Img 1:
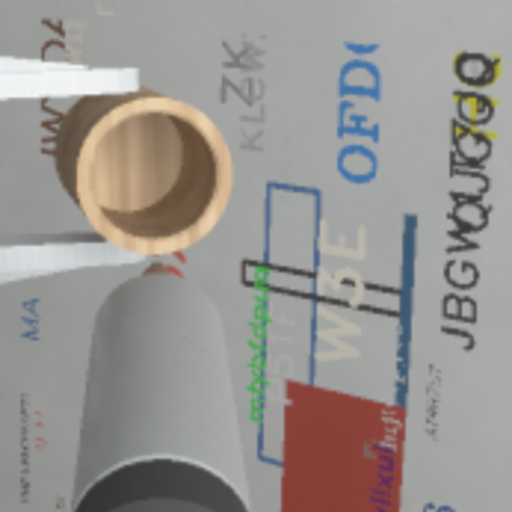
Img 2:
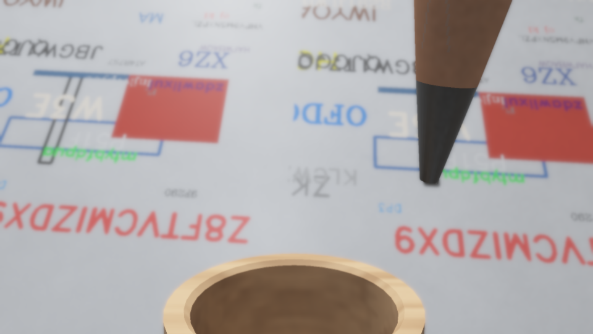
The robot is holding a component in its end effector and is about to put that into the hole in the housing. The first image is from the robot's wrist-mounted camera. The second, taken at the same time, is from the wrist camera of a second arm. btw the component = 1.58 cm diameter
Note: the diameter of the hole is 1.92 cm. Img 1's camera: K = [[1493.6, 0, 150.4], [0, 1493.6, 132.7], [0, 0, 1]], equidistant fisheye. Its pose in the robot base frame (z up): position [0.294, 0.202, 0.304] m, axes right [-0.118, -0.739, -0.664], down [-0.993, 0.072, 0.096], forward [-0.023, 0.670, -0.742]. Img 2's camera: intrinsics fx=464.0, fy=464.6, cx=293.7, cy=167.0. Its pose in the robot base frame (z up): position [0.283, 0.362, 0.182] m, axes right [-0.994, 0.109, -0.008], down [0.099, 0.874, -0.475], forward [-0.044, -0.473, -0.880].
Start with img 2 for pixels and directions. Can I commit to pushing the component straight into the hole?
No. Swing the component's rear end 5.1° to the left and 8.7° further from the camera, pivoting on its leading end. Move the component 12 mm to the left. Then slide it straight in.
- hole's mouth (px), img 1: (154, 176)
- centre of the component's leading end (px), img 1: (156, 266)
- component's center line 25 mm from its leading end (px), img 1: (157, 316)
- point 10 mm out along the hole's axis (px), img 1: (166, 185)
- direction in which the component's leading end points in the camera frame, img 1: [0.00, -0.17, 0.99]
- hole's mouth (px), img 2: (294, 300)
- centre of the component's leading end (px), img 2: (428, 180)
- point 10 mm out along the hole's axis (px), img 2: (294, 196)
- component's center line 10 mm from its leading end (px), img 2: (450, 59)
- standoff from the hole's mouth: 12 mm
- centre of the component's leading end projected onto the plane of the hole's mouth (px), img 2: (421, 311)
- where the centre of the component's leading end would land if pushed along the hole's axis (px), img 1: (143, 252)

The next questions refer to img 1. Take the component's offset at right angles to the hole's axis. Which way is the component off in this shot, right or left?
It's off to the left.

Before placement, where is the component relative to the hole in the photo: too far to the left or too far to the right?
It's too far to the left.

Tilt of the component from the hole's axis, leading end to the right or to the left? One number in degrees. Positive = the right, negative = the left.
9.2

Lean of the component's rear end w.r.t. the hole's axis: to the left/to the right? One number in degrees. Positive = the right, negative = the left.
-9.2
